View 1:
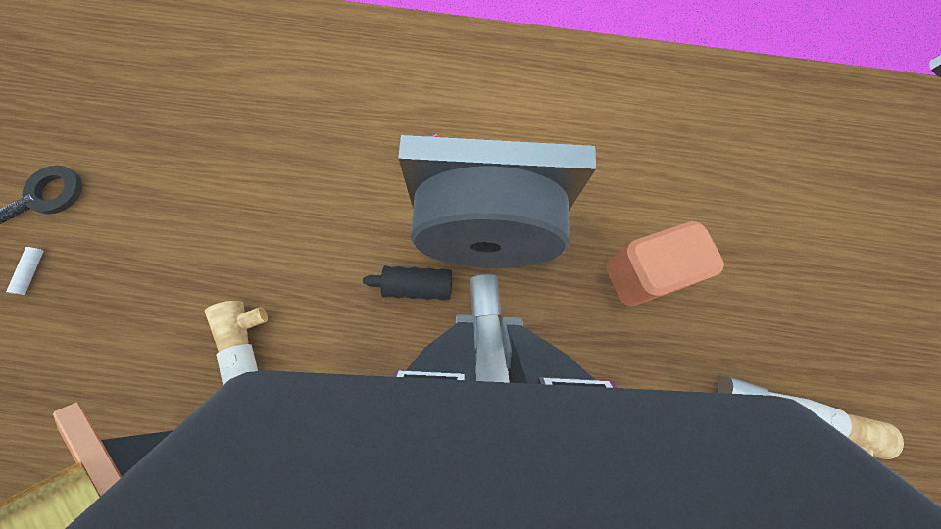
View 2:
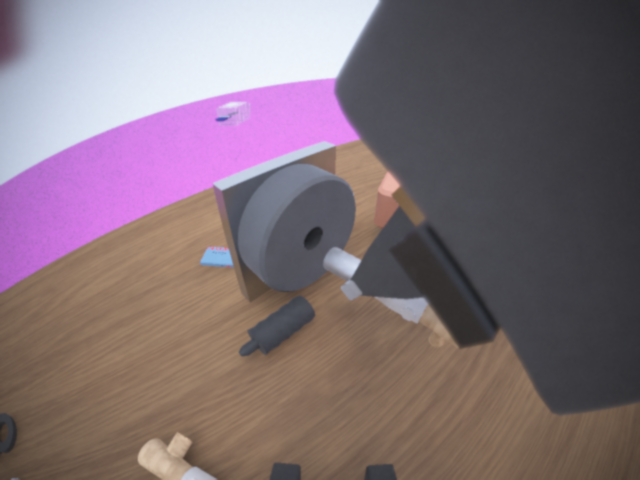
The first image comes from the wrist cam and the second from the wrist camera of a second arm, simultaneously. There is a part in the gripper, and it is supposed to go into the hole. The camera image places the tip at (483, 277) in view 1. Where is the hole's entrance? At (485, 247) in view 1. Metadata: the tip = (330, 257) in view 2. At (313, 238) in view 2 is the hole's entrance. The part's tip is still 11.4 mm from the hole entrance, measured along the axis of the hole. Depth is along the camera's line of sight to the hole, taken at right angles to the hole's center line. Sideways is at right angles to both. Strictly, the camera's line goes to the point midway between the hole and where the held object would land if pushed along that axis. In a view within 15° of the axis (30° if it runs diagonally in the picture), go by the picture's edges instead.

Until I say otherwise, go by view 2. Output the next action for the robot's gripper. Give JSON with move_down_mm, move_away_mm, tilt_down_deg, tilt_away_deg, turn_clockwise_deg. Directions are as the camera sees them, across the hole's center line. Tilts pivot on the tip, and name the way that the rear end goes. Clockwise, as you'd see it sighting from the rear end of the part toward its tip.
{"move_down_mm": -3.0, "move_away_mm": -3.5, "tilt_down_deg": 5, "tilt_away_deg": -5, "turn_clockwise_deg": 0}
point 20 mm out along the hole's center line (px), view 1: (483, 296)
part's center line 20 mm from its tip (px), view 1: (488, 327)
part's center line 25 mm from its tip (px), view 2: (376, 282)
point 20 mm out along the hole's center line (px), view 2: (344, 259)
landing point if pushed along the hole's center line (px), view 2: (313, 246)
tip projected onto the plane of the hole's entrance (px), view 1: (484, 250)
